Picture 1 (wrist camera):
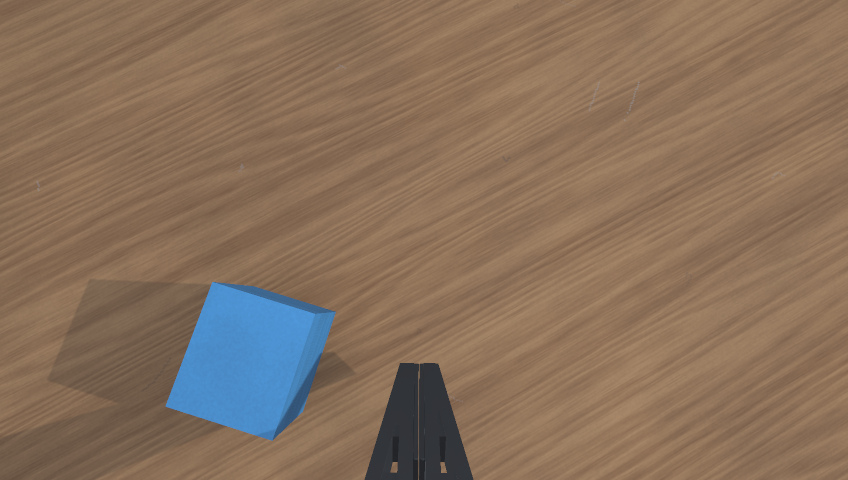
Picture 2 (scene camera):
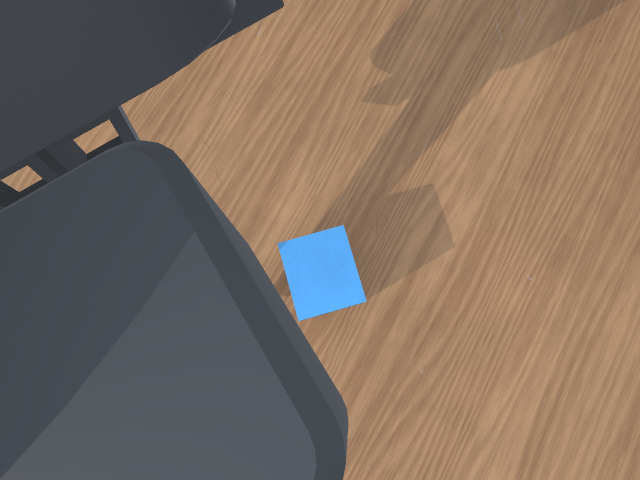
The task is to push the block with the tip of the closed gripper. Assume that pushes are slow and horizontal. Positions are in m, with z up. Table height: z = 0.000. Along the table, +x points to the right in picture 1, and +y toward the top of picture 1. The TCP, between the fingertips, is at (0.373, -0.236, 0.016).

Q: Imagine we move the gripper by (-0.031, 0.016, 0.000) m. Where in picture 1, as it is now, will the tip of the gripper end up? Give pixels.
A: (306, 313)

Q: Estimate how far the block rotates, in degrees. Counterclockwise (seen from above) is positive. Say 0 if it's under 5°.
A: 15
